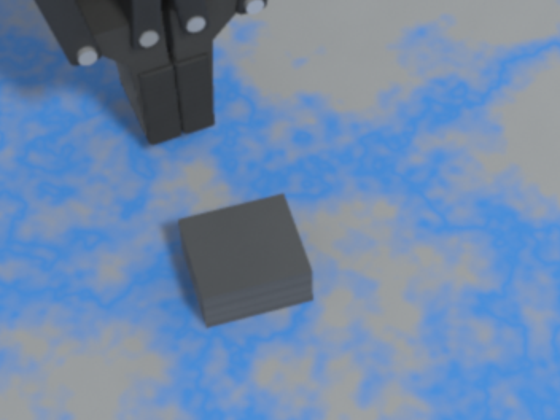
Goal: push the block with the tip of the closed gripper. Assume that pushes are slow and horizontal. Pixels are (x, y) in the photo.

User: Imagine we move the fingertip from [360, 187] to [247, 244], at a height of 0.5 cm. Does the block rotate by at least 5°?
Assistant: Yes
